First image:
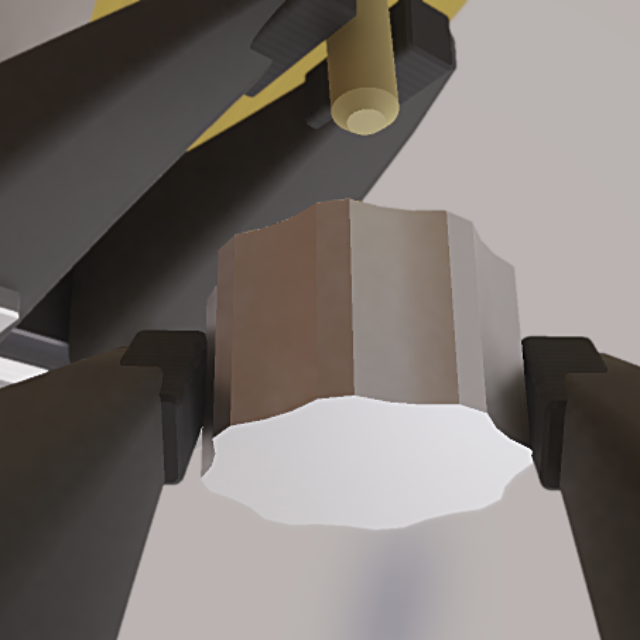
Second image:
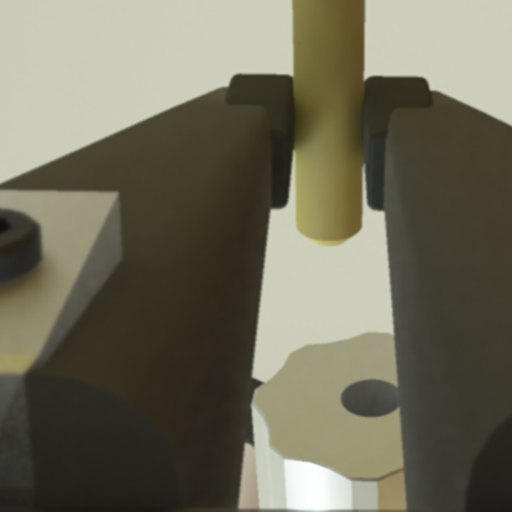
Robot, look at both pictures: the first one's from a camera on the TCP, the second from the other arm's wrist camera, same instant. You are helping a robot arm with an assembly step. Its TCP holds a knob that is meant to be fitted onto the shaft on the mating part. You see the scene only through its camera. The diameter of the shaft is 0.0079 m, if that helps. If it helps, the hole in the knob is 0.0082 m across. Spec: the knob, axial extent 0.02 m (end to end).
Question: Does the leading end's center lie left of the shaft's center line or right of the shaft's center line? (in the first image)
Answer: Left
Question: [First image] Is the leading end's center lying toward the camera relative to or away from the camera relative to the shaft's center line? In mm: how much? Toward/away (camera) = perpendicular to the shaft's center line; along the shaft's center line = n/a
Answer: Toward, 5.7 mm
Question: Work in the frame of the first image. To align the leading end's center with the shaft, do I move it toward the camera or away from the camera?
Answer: Away
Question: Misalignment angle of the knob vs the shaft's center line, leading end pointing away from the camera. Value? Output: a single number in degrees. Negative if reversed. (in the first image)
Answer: 0
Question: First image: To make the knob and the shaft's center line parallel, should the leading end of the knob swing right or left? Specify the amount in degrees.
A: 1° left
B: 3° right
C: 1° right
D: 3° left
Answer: D
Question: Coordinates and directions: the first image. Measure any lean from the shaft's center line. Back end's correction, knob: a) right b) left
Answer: a
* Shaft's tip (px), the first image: [366, 122]
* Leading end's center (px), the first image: [360, 288]
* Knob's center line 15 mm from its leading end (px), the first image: [364, 420]
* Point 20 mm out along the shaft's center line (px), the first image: [379, 267]
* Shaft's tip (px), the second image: [329, 236]
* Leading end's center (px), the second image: [371, 397]
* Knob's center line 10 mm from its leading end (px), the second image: [372, 458]
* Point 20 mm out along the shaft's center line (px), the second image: [329, 372]
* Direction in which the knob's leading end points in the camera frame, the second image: [-0.03, -0.92, -0.40]
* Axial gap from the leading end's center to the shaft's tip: 26.0 mm
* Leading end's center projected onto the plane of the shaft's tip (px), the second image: [374, 226]
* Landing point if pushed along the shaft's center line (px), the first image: [344, 90]
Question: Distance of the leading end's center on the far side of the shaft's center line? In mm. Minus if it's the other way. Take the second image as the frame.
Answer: 2.7
